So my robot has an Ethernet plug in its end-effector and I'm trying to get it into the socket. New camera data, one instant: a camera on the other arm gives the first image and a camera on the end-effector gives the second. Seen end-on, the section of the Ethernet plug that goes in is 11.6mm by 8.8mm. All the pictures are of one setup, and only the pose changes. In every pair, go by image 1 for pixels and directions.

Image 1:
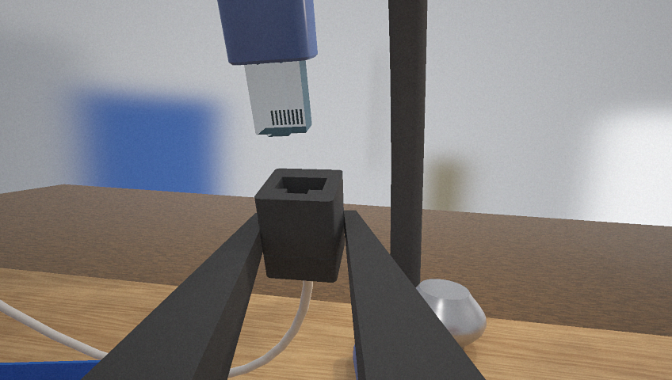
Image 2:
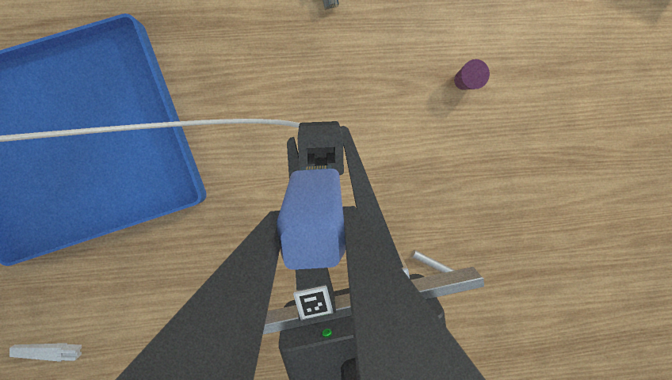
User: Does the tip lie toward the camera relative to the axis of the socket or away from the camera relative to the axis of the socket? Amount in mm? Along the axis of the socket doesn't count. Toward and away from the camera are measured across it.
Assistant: 2 mm toward
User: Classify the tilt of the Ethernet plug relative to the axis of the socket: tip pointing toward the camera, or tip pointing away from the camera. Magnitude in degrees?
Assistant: 2.8° toward
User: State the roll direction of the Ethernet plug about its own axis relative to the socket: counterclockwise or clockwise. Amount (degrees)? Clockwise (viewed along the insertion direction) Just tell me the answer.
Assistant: 1.8° counterclockwise
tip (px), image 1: (284, 130)

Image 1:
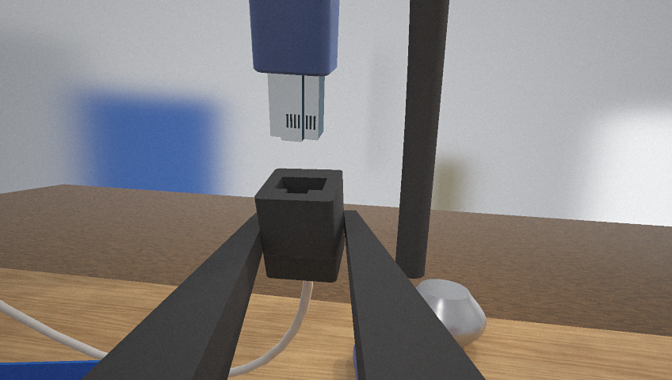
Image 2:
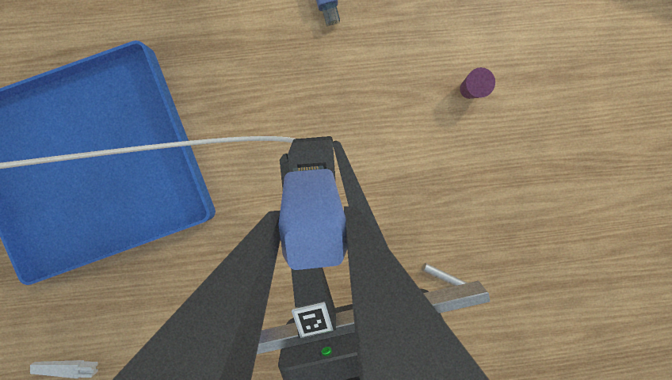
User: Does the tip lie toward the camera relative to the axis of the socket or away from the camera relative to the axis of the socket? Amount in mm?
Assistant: 3 mm away
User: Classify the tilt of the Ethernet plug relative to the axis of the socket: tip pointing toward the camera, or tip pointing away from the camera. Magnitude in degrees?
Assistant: 1.0° away
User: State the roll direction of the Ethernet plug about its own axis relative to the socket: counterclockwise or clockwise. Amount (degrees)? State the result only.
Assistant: 0.7° clockwise
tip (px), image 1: (297, 134)

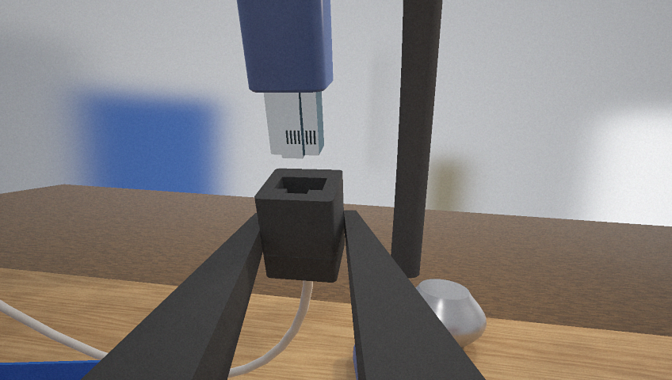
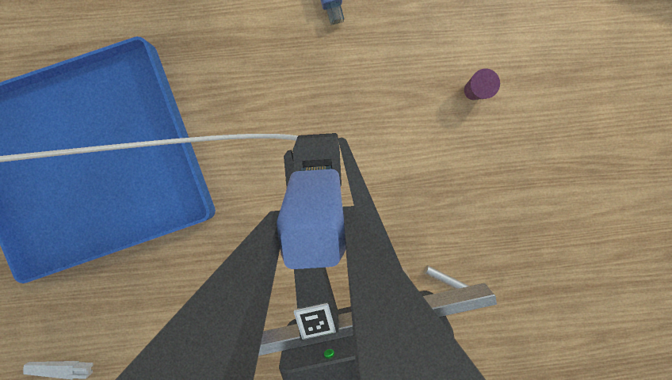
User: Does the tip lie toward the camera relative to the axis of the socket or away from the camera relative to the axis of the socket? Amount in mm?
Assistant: 0 mm
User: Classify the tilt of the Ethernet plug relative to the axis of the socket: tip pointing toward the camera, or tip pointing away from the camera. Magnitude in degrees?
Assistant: 0.0°
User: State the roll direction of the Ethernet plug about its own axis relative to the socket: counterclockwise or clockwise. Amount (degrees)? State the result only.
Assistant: 0.0°
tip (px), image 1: (298, 150)

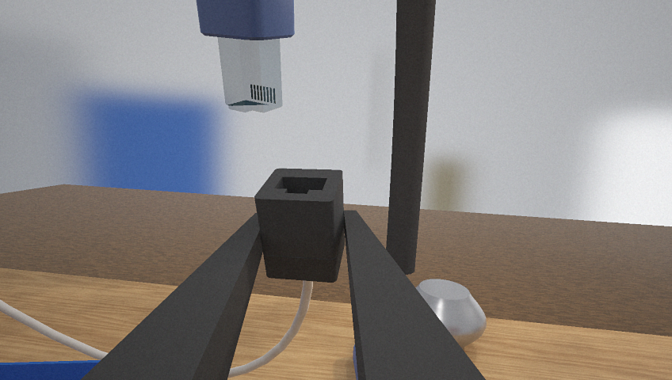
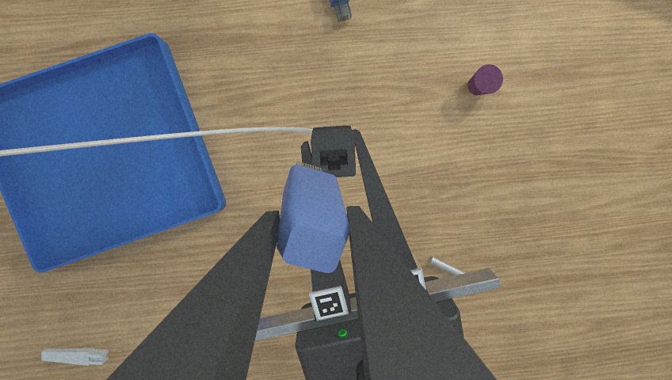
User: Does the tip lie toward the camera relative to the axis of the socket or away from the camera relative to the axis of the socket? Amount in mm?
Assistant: 3 mm away
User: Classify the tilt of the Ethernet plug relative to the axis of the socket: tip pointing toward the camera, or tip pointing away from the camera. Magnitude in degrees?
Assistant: 2.3° away
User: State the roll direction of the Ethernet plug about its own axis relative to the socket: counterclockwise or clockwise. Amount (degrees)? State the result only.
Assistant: 22.4° clockwise
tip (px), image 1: (254, 106)

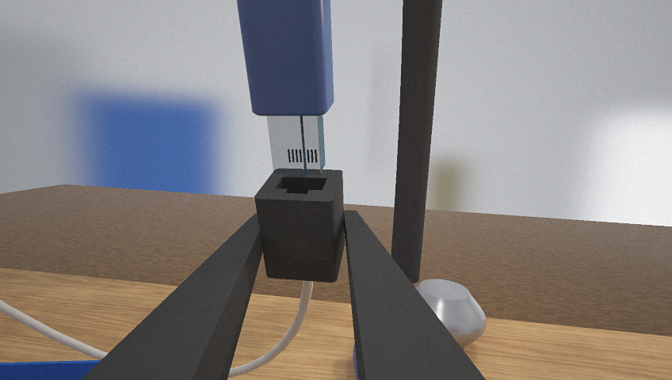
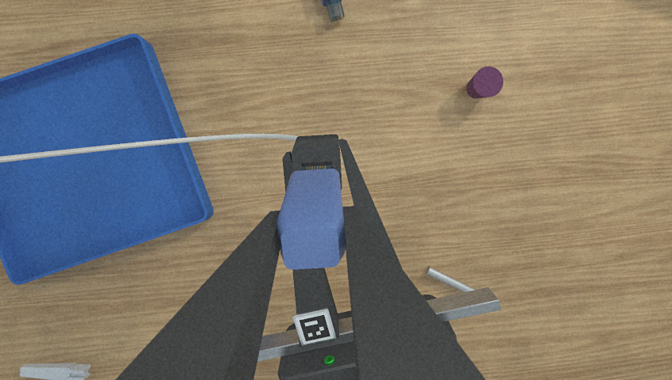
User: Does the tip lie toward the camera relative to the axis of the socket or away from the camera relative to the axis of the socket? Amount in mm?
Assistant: 0 mm
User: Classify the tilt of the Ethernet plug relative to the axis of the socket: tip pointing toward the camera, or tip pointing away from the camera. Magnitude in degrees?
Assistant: 0.0°
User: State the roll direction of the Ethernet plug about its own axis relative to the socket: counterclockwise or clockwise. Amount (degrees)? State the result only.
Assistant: 0.0°
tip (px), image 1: (300, 169)
